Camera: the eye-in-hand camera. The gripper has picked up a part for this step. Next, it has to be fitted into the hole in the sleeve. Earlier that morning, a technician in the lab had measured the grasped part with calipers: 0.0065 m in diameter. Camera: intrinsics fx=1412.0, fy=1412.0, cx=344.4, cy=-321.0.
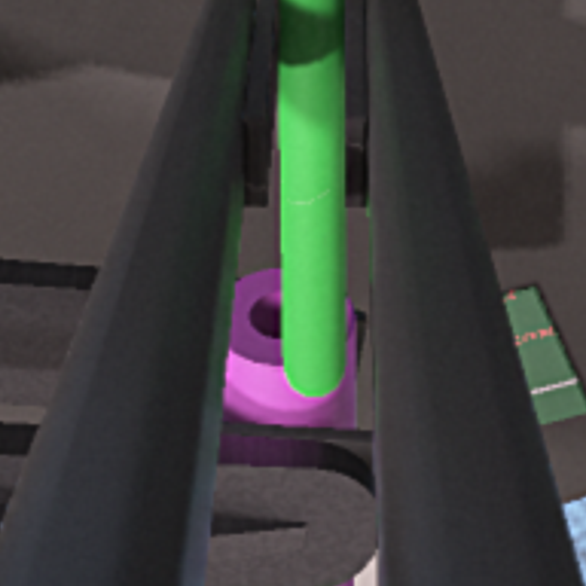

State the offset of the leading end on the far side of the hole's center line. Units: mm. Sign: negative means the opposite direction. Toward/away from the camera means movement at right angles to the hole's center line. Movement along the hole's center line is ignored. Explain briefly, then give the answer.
Leading end at [314, 387], hole at [282, 314]
Gap along the axis ≈ 0.2 mm
Pushed straight in, it lands at [314, 388]
Its miss has a component of 75.0 px towards the camera
Scale that way ≈ 6.88 px/mm
Offset = 75.0 / 6.88 = 10.9 mm
Answer: -10.9
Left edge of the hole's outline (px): [248, 315]
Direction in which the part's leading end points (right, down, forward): [0.00, 0.96, 0.28]
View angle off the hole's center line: 50°
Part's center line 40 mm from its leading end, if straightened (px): [312, 43]
